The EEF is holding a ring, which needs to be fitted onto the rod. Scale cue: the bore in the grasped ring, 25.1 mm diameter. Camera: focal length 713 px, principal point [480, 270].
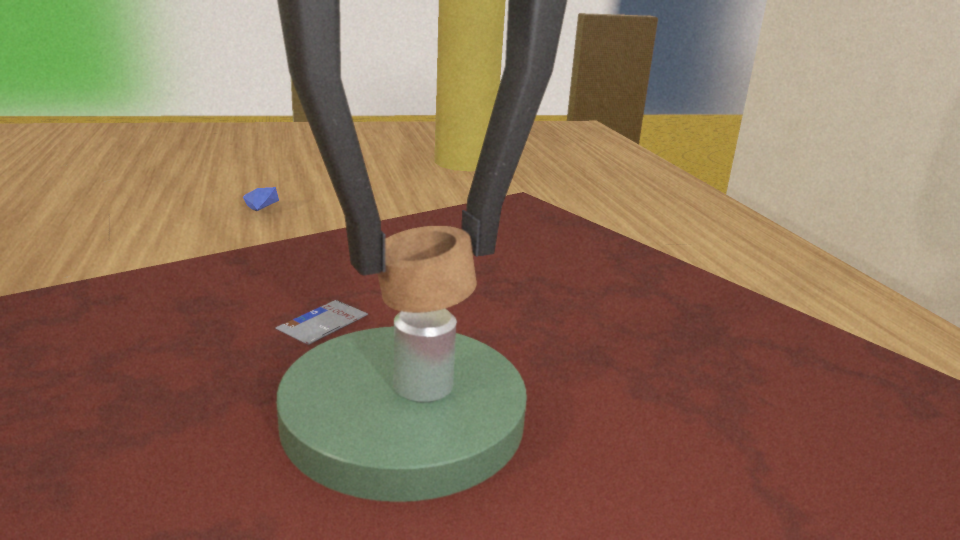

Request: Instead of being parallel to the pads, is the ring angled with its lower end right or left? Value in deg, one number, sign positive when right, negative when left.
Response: 10
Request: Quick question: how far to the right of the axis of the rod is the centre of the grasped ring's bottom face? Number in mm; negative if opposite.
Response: 1.2
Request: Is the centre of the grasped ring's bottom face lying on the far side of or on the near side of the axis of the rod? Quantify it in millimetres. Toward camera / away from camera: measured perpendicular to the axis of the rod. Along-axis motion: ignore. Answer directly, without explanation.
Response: 0.7 mm to the far side
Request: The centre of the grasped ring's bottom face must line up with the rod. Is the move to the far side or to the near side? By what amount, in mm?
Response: 0.7 mm to the near side
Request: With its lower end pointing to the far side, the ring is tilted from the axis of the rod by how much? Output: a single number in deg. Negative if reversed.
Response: 1
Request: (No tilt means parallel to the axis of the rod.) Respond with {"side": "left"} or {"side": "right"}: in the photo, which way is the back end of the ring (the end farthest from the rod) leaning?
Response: {"side": "left"}
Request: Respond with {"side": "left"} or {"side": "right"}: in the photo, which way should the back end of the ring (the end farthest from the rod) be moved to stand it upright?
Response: {"side": "right"}
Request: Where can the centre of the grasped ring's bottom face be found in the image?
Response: [429, 289]
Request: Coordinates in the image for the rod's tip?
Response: [425, 316]
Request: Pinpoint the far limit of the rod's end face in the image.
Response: [425, 304]
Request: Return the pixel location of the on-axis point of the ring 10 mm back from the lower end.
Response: [425, 265]
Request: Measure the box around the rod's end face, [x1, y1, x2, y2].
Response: [399, 304, 451, 328]
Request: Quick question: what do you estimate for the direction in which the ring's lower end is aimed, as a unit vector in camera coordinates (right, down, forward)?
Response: [0.12, 0.89, 0.44]
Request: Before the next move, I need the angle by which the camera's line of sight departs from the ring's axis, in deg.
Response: 63
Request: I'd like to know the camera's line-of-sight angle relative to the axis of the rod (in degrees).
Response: 62
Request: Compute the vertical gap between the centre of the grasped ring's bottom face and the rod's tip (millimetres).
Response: 10.9
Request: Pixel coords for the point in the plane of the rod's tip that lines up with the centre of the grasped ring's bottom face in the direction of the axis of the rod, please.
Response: [428, 315]
